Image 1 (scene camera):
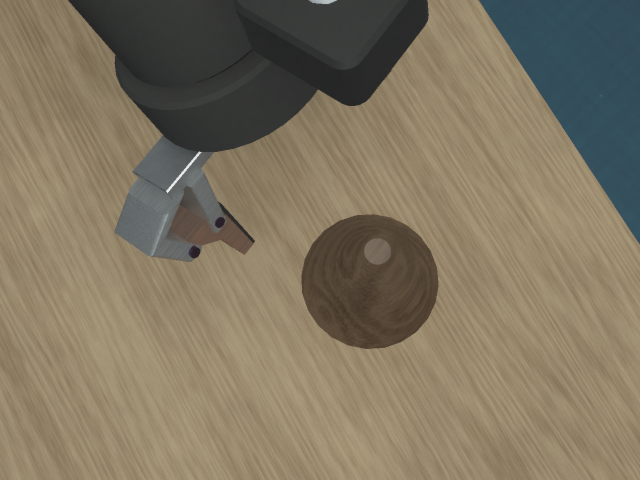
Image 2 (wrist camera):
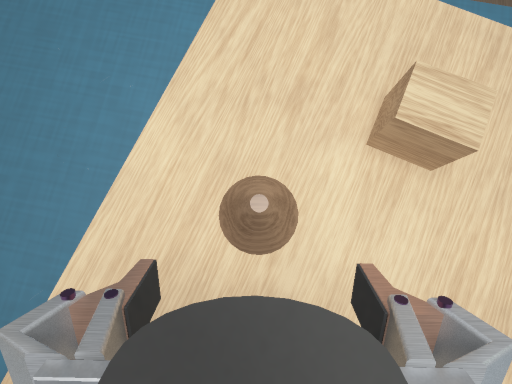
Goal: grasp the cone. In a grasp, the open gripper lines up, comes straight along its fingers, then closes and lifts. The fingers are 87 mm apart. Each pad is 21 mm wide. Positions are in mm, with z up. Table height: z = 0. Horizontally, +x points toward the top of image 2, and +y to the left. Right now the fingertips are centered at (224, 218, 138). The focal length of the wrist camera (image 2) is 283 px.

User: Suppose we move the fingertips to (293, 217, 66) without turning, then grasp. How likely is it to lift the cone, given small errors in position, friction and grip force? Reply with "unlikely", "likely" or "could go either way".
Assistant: unlikely

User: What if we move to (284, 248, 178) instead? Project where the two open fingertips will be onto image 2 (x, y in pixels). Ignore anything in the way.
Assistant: (45, 113) and (294, 117)

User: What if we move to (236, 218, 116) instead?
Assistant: (174, 251) and (338, 255)

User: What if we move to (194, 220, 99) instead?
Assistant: (176, 325) and (330, 328)

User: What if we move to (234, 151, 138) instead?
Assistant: (306, 255) and (499, 259)
